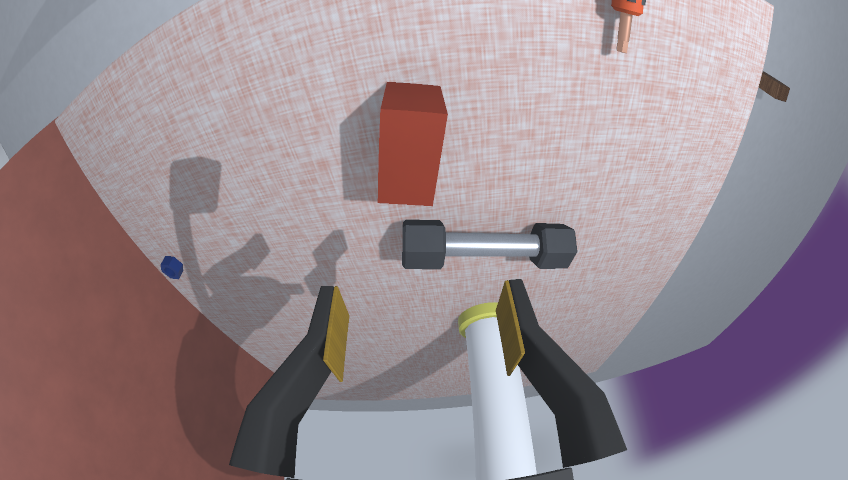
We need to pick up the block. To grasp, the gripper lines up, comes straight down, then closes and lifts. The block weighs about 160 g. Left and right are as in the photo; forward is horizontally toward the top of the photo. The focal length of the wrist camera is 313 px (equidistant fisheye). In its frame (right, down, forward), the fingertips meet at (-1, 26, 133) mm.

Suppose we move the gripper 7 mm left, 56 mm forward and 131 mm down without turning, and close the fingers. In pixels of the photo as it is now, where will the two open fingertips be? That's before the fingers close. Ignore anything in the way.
(352, 77) and (456, 73)

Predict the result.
The fingers miss it, and close on air.

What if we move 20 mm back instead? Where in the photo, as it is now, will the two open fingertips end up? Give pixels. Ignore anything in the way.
(351, 323) and (491, 318)

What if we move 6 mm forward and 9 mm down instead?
(344, 277) and (498, 272)
